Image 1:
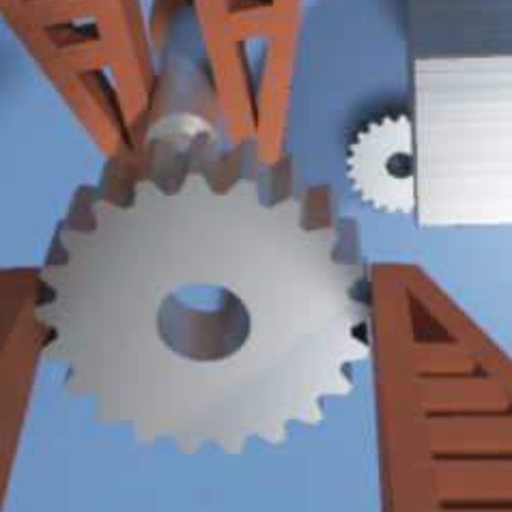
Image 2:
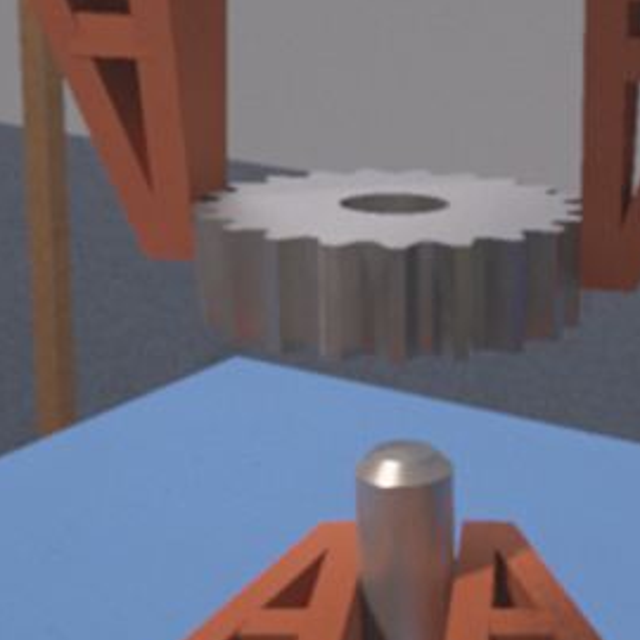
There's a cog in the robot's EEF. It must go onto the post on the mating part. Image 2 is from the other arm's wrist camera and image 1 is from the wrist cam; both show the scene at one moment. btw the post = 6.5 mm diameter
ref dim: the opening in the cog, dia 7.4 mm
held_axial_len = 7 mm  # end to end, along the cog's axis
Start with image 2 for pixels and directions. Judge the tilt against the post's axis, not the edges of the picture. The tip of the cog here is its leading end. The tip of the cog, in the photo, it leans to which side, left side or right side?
left

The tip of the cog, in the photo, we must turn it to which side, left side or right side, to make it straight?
right

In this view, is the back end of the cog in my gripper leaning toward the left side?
No

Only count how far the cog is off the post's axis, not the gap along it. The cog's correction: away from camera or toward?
Toward the camera.

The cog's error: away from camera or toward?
Away from the camera.
